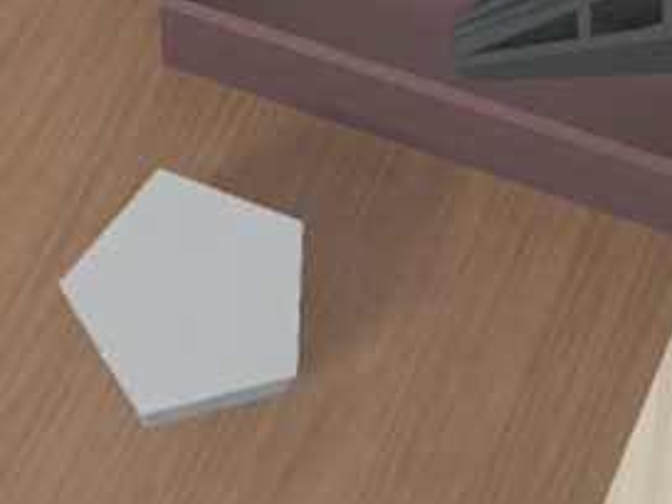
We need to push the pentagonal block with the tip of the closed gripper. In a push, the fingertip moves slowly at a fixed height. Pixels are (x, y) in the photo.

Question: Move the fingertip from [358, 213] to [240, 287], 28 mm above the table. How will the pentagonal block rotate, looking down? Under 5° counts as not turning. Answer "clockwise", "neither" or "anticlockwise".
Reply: neither
